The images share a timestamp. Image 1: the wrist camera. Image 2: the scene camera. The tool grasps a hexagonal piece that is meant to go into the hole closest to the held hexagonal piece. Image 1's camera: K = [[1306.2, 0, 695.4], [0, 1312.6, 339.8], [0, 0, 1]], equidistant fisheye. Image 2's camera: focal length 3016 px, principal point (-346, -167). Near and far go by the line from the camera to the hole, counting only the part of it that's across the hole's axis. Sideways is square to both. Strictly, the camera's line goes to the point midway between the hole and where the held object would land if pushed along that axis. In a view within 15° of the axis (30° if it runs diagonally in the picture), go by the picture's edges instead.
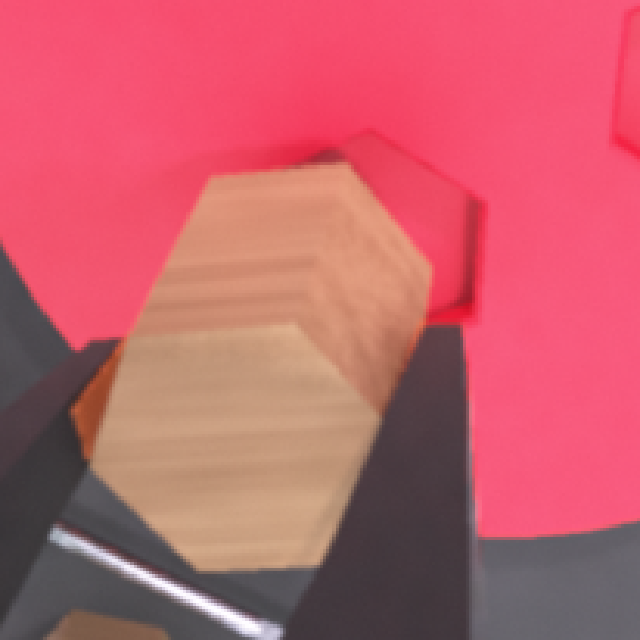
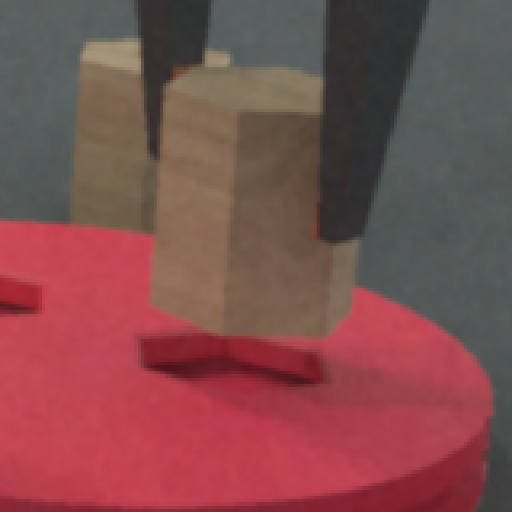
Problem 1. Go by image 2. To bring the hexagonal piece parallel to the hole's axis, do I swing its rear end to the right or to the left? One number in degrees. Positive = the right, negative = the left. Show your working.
Leading end at (250, 308)
30 mm back along its center line: (263, 148)
If it were straight, that would be at (262, 148)
The difference has a component of 0.8 px to the right
At about 5.66 px/mm, that's 0.8 / 5.66 = 0.1 mm
Its rear end leans asin(0.1 / 30) = 0° that way
So: 0
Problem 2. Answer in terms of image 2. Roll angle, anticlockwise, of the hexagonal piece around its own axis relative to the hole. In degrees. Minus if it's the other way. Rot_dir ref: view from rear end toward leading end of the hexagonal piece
-20
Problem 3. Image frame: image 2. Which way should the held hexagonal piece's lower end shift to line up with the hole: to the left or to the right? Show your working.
Leading end at (250, 308), hole at (231, 357)
Gap along the axis ≈ 12.2 mm
Pushed straight in, it lands at (245, 372)
Its miss has a component of 15.5 px to the right
Scale that way ≈ 5.55 px/mm
Offset = 15.5 / 5.55 = 2.8 mm
So: Left
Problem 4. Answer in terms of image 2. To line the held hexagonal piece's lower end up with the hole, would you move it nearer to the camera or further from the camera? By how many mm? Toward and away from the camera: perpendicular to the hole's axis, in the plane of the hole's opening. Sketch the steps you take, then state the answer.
Image 2: leading end at (250, 308), hole at (231, 357)
Image 1: leading end at (298, 278), hole at (365, 256)
Let g be the gap along the axis, d the offset away from image 2's camera, and s the offset to the right in image 2
s ≈ 2.8 mm
In image 2 it looks 9.1 mm out along the axis: 0.95 g + 0.31 d = 9.1
In image 1 it looks -8.2 mm across the axis (right is positive): 0.92 d - 0.4 s = -8.2
Solving: g = 12.1 mm, d = -7.7 mm
So: Further, 7.7 mm
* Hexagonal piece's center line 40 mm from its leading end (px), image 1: (243, 452)
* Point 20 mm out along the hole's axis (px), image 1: (348, 325)
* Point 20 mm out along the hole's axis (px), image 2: (239, 253)
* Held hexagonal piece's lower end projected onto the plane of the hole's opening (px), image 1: (312, 238)
